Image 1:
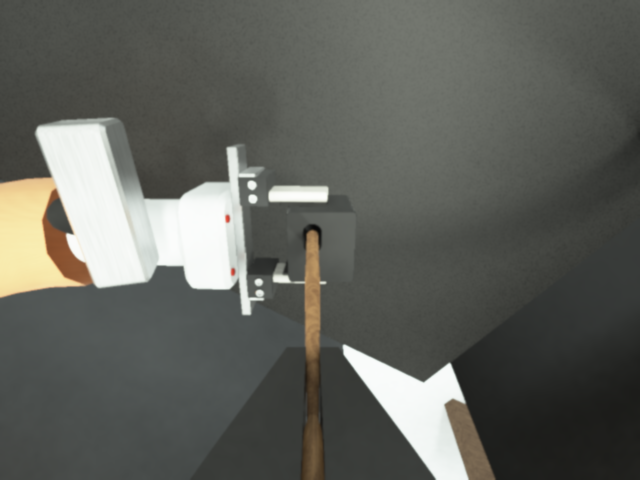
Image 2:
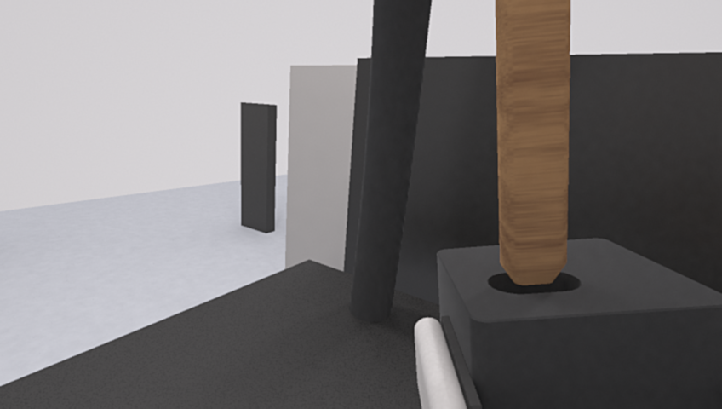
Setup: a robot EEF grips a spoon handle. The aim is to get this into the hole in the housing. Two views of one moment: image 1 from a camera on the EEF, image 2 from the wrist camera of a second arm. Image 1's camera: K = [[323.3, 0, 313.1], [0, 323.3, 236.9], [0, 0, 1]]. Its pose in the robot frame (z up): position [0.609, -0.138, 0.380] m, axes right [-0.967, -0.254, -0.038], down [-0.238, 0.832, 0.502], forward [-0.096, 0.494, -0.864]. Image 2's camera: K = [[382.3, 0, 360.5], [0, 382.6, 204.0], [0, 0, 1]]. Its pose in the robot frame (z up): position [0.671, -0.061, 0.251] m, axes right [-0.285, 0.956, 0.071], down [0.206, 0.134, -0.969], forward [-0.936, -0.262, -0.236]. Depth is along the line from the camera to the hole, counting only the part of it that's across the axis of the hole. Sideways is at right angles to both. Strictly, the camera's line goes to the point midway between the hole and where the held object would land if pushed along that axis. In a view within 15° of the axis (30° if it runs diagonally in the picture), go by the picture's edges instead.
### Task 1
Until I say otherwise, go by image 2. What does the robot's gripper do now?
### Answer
It's lined up and straight, so slide it straight in.
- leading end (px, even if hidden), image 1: (312, 238)
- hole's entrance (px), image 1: (312, 238)
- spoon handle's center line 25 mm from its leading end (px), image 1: (312, 256)
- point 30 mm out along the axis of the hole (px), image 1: (312, 261)
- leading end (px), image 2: (532, 280)
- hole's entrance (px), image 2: (532, 281)
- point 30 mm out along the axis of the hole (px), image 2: (532, 131)
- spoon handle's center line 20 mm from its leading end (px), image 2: (532, 183)
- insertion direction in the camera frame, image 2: [0.09, 0.98, 0.19]
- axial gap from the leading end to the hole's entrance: 0 mm
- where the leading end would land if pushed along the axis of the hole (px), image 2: (532, 281)
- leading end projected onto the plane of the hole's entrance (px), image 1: (312, 238)
